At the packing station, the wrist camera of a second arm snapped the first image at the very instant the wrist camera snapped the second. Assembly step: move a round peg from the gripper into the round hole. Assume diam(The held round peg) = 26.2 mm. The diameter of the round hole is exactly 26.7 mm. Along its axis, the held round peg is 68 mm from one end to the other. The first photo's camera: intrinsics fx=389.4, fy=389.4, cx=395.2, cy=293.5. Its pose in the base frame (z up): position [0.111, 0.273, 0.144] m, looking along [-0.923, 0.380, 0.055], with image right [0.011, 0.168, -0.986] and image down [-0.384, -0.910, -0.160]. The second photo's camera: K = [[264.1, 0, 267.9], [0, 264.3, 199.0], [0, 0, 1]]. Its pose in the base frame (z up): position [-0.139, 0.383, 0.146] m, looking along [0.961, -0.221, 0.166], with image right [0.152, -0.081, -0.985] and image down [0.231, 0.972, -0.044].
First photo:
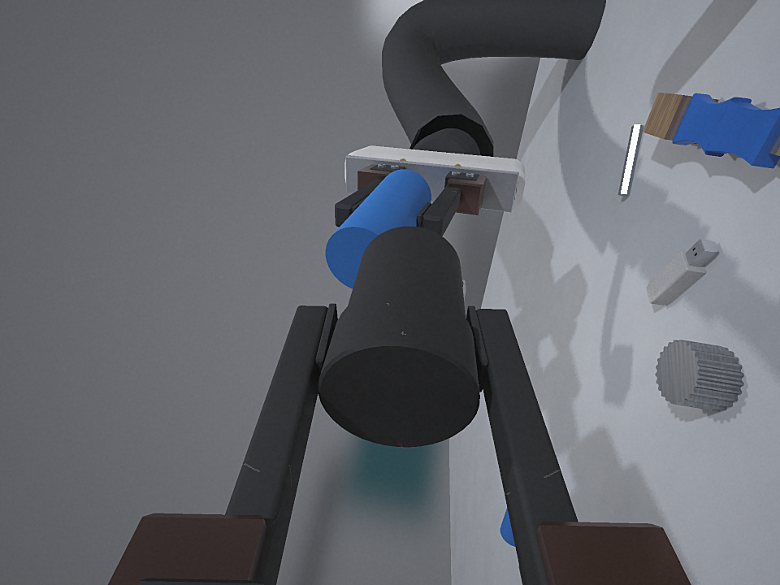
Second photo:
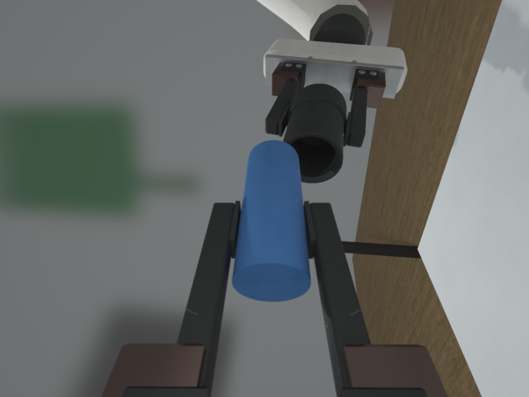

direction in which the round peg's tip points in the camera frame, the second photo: [0.02, -0.70, 0.71]
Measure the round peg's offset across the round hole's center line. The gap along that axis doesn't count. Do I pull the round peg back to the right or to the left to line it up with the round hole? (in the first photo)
right
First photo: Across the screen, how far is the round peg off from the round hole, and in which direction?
17.8 mm to the left
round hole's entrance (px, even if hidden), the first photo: [410, 270]
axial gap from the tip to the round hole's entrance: 7.4 mm
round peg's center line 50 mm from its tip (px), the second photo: [272, 241]
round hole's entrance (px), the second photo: [310, 160]
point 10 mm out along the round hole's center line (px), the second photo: [308, 172]
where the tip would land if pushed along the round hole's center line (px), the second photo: [276, 153]
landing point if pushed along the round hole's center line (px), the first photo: [356, 272]
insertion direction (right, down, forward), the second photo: [0.20, -0.71, 0.67]
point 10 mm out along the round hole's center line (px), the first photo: [411, 255]
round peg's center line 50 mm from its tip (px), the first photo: [396, 209]
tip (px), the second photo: [273, 162]
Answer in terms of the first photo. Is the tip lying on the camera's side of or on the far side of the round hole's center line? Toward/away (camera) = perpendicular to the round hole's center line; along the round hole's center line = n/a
far side
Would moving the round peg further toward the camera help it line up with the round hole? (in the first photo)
Yes
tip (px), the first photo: [359, 260]
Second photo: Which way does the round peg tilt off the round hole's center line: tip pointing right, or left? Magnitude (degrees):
left, 10°
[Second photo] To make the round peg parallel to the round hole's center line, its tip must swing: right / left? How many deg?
right, 10°
